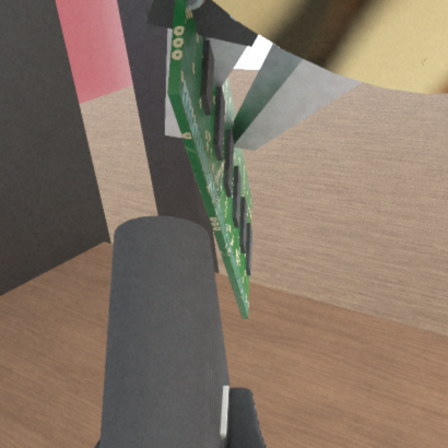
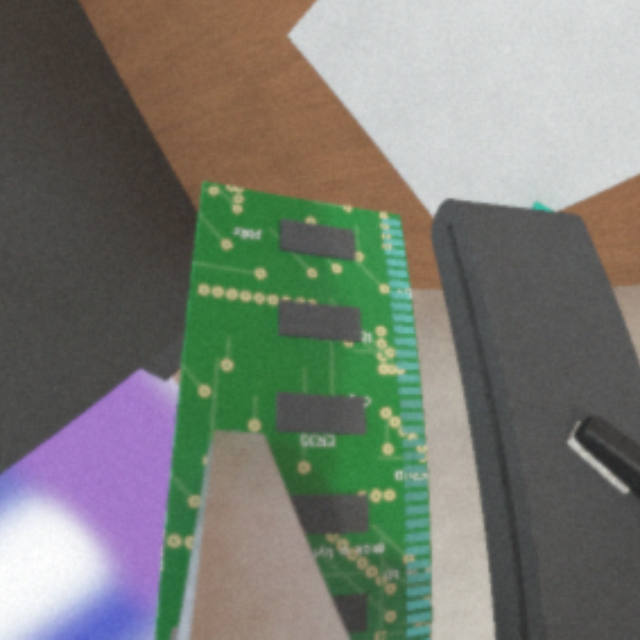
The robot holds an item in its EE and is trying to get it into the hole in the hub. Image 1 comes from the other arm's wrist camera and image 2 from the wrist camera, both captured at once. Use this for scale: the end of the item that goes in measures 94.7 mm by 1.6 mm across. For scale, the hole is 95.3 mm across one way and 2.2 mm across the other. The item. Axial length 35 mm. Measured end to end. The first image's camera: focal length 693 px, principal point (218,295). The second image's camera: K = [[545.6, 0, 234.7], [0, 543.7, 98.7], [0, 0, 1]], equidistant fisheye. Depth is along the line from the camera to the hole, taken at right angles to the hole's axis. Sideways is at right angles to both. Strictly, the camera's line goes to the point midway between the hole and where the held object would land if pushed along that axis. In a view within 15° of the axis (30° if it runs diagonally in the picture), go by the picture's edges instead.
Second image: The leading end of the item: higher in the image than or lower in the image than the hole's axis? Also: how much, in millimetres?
Lower, 5.6 mm
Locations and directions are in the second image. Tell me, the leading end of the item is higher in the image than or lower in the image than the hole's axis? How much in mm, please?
Lower, 5.6 mm
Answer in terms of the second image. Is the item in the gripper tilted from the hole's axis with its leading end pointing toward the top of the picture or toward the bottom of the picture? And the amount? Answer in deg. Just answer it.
Down, 0.5 deg
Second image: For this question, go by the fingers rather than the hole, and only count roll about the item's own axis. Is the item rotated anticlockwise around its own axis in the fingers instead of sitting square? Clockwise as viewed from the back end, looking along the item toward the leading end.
No
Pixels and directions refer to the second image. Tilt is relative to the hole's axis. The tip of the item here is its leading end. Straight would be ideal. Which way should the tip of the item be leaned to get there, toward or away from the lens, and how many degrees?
Toward the lens, 1.9°
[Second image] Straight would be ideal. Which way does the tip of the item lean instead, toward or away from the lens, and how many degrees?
Away from the lens, 1.9°
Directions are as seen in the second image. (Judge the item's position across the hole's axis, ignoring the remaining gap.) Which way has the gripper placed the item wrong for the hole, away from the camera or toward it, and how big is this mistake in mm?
Toward the camera, 5.8 mm.
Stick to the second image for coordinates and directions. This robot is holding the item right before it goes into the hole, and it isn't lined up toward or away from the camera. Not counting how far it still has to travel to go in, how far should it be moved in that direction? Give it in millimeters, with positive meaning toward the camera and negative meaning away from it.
-5.8 mm
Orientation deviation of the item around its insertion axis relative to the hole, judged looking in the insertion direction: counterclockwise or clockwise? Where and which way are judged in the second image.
clockwise
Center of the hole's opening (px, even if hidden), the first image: (198,336)
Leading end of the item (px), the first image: (220,242)
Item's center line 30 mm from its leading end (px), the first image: (226,113)
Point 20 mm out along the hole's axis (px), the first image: (200,244)
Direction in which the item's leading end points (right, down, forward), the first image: [-0.04, 0.94, -0.34]
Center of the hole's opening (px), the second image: (499,448)
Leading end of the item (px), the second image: (426,491)
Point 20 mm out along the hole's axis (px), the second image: (390,457)
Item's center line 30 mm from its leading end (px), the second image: (211,491)
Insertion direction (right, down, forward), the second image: [0.98, 0.18, 0.10]
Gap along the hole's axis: 17.2 mm
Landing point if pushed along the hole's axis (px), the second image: (523,478)
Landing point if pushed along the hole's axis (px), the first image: (219,326)
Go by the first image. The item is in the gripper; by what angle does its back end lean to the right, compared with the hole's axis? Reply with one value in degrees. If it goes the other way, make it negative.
+2.0
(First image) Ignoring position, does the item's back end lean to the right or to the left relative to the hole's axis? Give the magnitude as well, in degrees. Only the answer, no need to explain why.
Right, 2.0 deg
